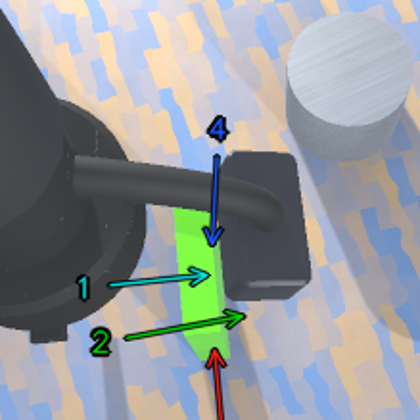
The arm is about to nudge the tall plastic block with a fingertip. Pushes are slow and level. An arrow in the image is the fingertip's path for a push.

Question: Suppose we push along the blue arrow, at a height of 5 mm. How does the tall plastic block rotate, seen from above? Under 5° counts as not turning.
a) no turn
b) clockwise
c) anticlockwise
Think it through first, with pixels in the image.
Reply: The push goes from (216, 156) to (212, 244).
In the image, it goes mostly down.
The center of mass is at (203, 280). Projected to the push's height, it's at (209, 296).
The push's line passes through the center of mass.
Pushing down, through the center of mass, slides it with almost no turn.
Answer: a
